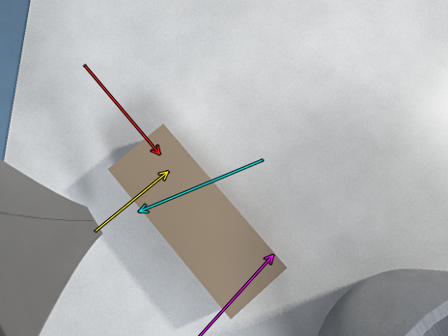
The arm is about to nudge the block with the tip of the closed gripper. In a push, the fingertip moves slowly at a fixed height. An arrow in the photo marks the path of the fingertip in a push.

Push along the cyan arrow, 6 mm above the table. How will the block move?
It slides, and turns counterclockwise by about 35° (seen from above).
